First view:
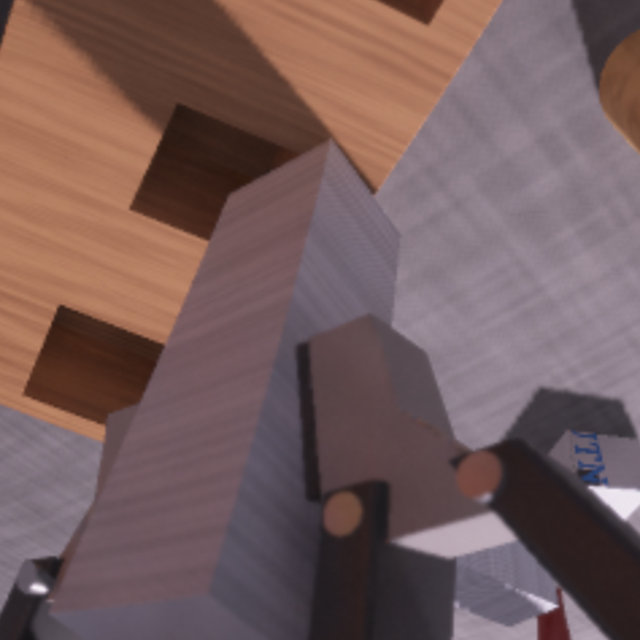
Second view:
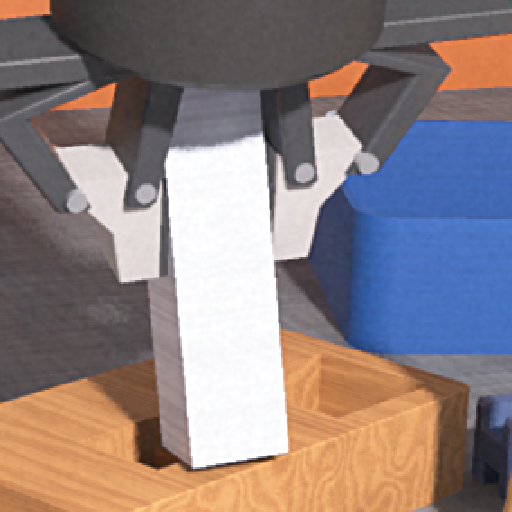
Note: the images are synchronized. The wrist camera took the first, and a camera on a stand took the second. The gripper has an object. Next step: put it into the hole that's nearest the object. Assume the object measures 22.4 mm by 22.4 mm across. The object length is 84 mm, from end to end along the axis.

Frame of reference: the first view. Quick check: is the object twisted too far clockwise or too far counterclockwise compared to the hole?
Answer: clockwise
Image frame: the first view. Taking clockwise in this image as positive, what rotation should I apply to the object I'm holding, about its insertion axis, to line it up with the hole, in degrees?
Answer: -28°
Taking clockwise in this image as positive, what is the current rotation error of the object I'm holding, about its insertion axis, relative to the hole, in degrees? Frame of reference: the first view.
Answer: +28°
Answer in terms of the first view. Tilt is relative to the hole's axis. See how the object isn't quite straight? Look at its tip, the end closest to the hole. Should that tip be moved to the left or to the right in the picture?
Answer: Left
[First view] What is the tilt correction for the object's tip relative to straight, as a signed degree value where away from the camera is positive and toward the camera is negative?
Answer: -2°
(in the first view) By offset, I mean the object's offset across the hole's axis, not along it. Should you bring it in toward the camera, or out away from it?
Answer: In toward the camera
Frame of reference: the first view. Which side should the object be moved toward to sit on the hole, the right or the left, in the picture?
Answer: left
